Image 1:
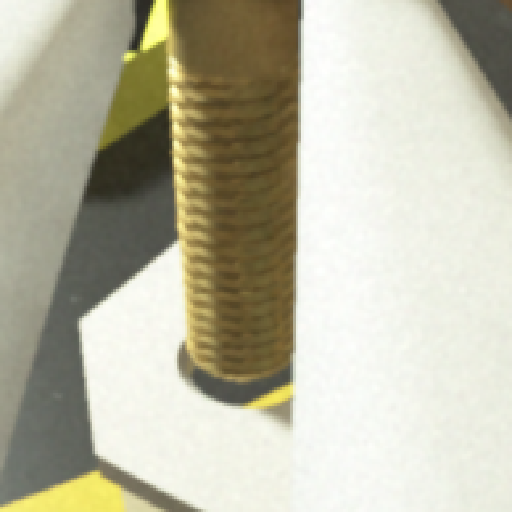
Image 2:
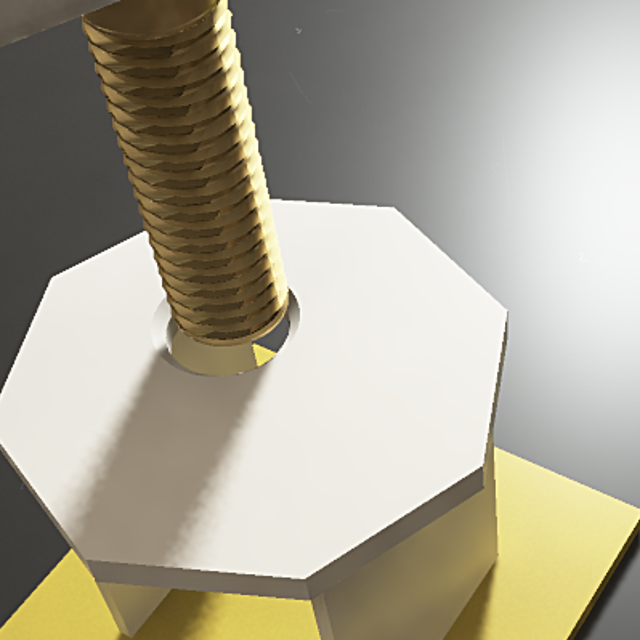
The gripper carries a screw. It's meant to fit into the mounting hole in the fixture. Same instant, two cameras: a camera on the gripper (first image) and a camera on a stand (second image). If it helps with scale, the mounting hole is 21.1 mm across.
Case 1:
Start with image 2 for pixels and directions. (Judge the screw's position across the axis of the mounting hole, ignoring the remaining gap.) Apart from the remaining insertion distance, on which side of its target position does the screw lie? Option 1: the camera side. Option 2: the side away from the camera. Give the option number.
2
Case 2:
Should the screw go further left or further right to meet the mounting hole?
left
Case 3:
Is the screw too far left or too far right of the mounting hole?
right
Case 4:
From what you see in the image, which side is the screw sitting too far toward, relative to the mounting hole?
The right
